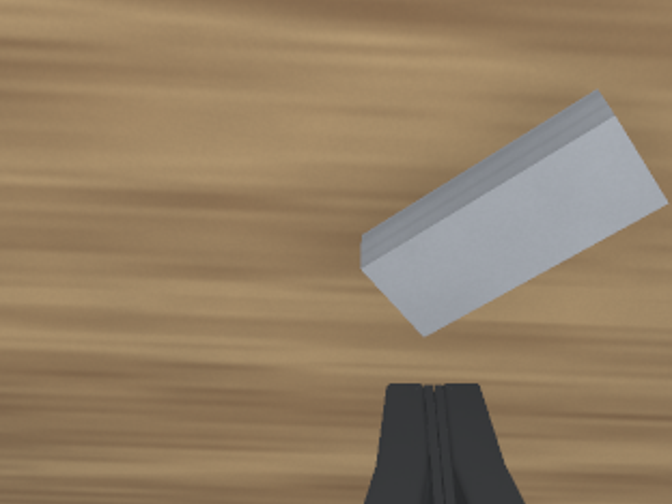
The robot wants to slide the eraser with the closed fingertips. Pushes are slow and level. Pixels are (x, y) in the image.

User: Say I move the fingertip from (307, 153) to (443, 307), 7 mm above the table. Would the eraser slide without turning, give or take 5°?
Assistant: No
